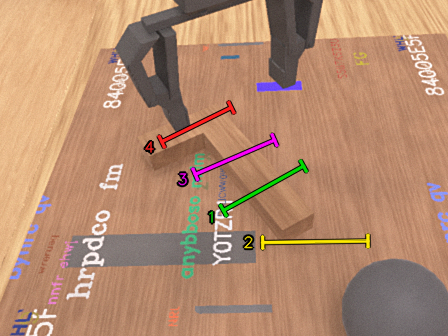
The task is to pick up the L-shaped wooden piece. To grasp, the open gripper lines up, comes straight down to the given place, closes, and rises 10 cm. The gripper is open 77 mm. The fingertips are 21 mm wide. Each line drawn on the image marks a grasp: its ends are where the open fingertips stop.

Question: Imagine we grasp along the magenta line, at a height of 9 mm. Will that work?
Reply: Yes
